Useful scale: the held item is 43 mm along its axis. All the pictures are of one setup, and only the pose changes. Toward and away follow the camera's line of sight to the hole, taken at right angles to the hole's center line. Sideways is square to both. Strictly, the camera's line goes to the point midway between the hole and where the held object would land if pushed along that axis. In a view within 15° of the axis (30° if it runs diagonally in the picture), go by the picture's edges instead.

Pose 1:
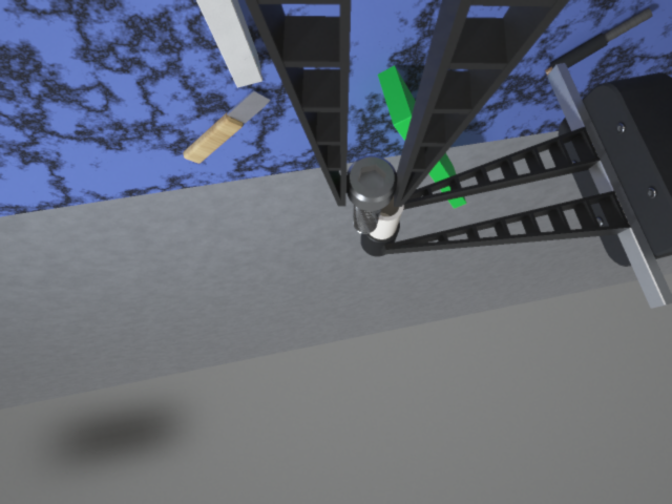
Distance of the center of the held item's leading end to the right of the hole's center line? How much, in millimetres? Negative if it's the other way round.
-6.7

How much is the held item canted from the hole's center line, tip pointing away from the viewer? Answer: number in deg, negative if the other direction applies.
0.0

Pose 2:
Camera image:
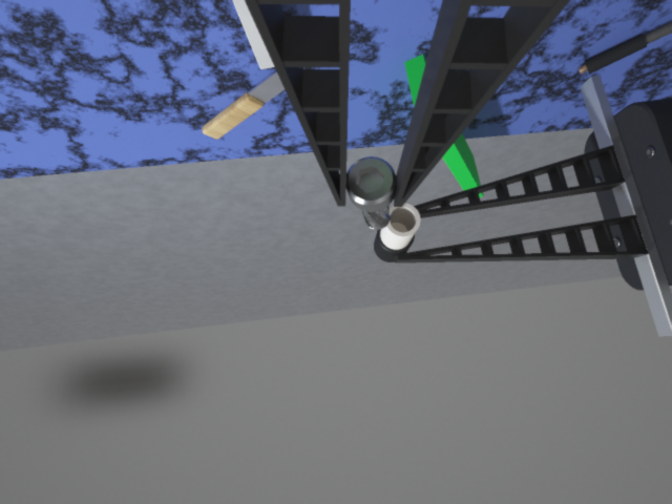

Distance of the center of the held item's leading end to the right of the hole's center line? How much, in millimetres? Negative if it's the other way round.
-9.5

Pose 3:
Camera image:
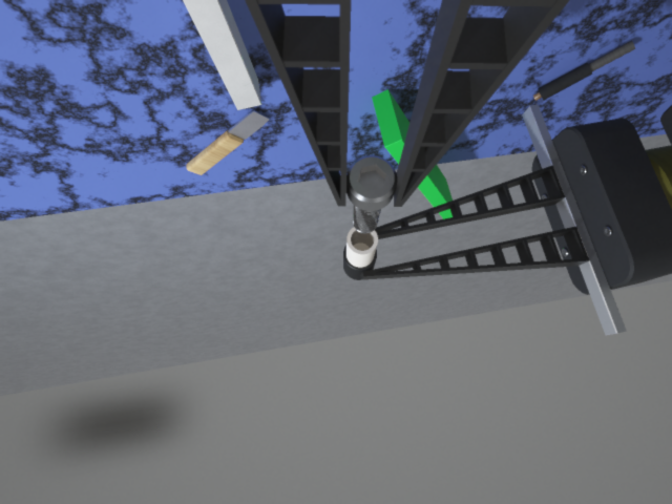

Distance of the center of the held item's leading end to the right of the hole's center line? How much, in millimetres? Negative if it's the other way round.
0.0

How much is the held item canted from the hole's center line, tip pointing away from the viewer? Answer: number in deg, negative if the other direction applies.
0.0

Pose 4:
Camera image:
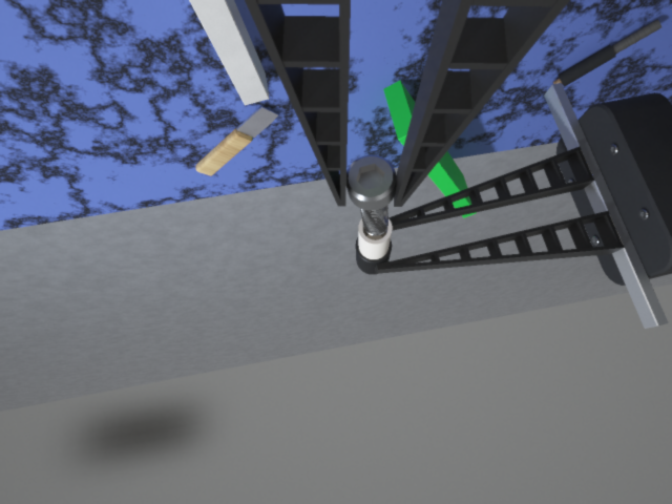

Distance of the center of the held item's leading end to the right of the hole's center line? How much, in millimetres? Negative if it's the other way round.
0.1

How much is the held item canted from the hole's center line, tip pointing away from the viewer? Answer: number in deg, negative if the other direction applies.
-0.8

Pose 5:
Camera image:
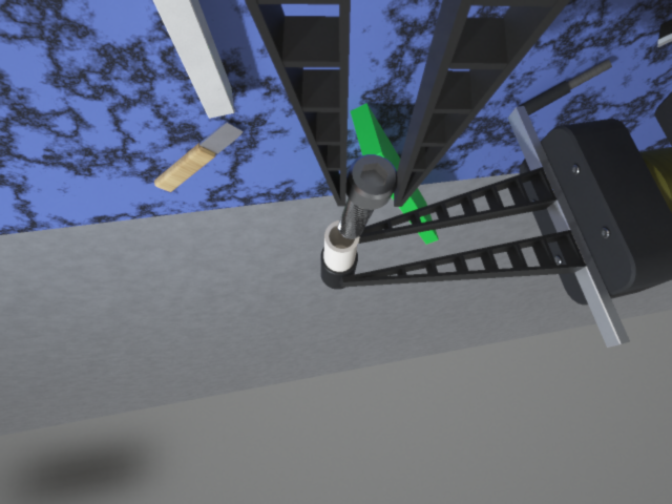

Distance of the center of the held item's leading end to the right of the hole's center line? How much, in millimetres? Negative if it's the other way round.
2.7

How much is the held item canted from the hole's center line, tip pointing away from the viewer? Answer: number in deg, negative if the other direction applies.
-0.9

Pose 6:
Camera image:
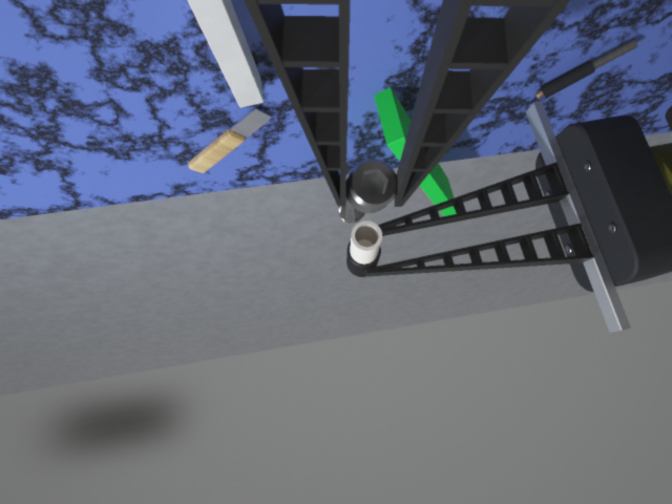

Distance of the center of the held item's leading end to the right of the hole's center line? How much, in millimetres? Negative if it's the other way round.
-7.8

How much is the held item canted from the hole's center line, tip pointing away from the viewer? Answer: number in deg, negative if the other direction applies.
6.6

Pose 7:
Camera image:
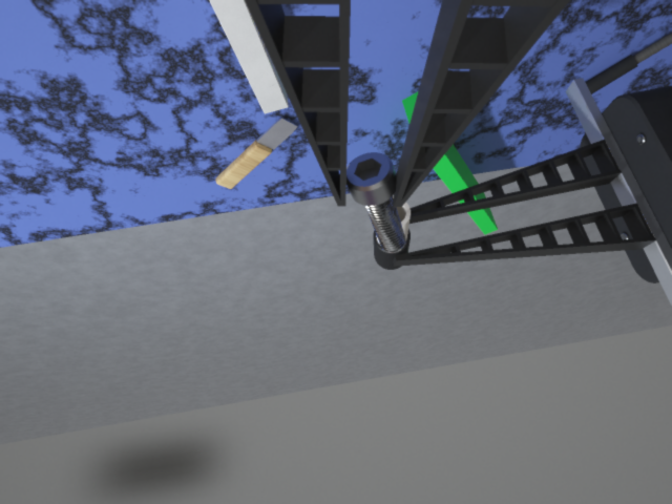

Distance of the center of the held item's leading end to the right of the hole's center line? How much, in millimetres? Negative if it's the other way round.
0.8

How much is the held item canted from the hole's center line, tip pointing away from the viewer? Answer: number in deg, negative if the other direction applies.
-11.3

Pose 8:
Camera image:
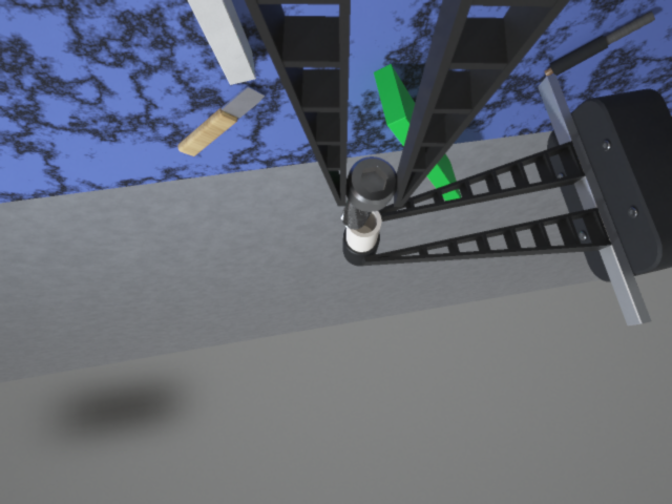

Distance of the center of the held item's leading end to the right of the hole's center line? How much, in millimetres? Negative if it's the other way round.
-4.3

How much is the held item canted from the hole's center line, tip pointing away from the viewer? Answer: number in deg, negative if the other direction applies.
0.4
